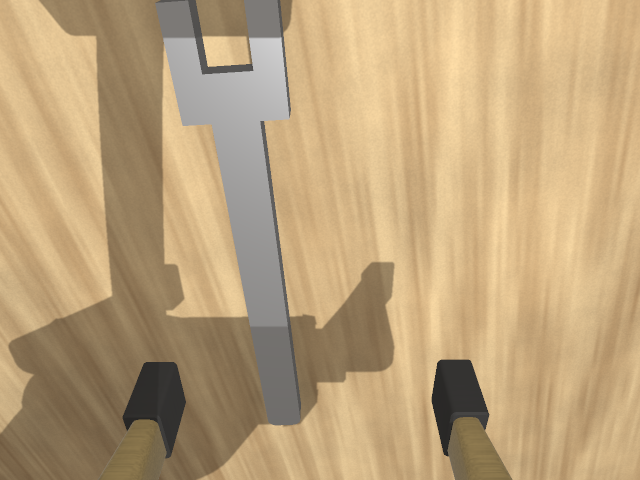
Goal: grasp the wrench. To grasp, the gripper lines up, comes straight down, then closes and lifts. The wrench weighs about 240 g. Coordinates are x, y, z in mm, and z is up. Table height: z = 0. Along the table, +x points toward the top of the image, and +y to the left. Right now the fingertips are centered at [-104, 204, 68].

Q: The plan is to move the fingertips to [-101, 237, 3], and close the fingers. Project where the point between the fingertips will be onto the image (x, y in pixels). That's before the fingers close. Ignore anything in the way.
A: [224, 243]

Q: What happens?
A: It's held firmly, and lifts cleanly.
